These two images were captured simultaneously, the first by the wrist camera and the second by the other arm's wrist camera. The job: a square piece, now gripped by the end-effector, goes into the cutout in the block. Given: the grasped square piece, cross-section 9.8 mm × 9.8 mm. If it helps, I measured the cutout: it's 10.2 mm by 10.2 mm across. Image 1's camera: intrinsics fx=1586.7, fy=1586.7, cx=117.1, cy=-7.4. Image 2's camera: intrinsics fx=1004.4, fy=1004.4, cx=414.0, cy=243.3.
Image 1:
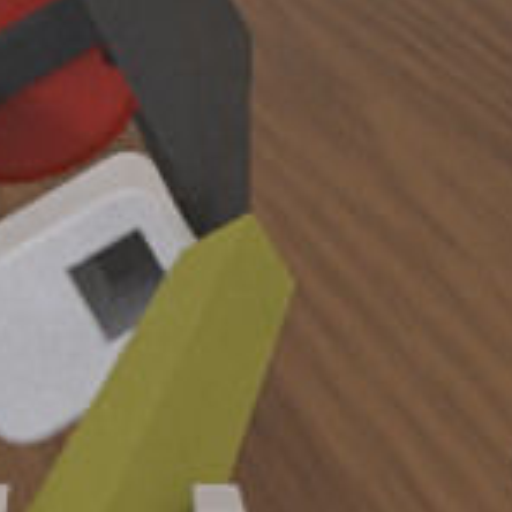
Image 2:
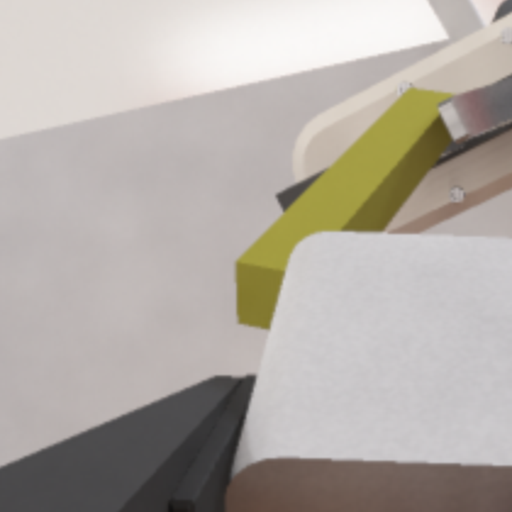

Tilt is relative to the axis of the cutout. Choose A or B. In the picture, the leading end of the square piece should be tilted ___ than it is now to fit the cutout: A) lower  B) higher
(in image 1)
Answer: A

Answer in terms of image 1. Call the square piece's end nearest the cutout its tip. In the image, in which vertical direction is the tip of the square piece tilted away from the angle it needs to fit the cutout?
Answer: Up

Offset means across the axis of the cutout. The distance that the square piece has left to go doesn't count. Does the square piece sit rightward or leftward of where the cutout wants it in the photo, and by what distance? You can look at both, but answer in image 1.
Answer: Rightward, 13.2 mm

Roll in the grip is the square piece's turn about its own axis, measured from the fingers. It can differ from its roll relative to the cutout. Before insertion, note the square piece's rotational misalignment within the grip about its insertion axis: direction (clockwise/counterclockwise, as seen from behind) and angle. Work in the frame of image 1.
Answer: Counterclockwise, 32°

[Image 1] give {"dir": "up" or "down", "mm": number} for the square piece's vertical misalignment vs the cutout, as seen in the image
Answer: {"dir": "up", "mm": 3.4}

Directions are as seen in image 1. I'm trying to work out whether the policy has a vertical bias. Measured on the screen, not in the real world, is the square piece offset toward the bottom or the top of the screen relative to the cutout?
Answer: Top

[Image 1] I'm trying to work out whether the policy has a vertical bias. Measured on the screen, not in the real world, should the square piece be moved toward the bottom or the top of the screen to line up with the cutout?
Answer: Bottom

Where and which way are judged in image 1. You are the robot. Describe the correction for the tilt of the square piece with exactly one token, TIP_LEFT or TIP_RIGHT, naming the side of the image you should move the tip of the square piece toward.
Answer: TIP_LEFT

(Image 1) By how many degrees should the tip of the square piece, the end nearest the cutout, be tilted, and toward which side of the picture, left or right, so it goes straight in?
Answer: 13° to the left

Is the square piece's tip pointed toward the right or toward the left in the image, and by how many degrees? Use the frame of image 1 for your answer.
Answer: Toward the right, 13°
